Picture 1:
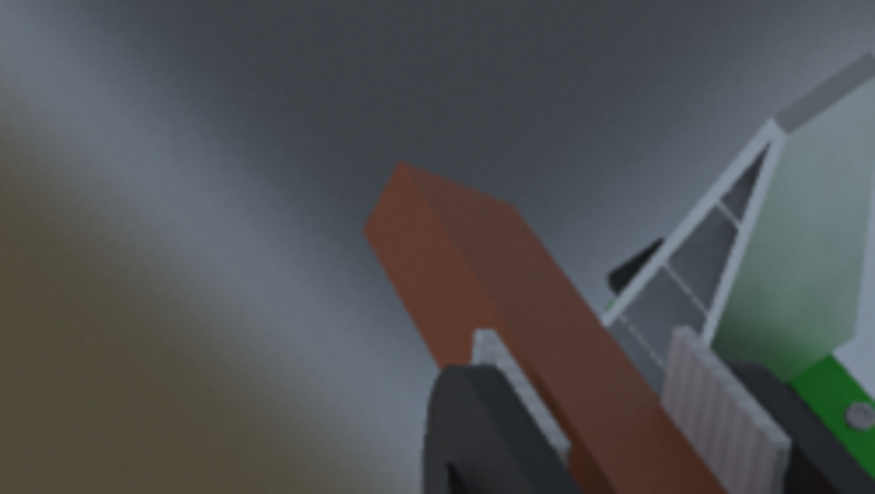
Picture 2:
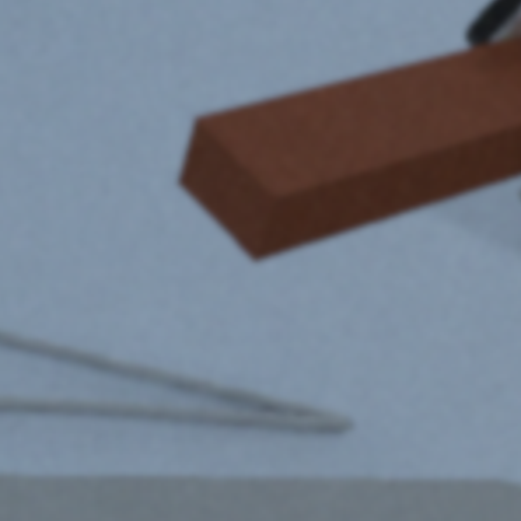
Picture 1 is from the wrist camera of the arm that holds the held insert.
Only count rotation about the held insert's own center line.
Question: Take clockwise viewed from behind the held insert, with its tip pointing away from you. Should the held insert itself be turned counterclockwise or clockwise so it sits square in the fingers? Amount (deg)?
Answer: Counterclockwise, 22 deg
